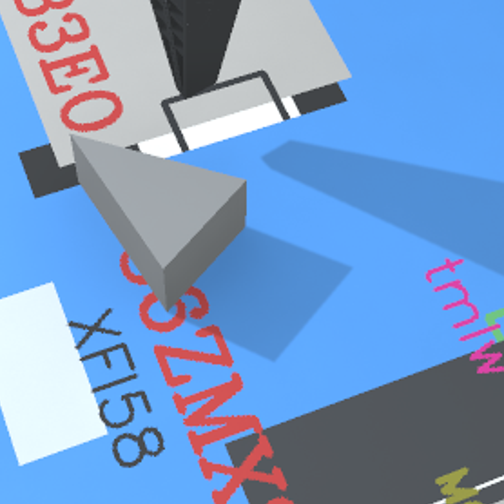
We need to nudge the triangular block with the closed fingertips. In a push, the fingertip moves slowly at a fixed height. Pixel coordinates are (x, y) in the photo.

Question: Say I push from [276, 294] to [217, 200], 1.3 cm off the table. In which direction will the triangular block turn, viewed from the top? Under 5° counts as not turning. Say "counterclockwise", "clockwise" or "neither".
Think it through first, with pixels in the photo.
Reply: In the photo, it goes mostly up.
The center of mass is at [161, 216].
The push's line passes right of the center of mass.
Pushing up, right of the center of mass, turns it counterclockwise.
Answer: counterclockwise
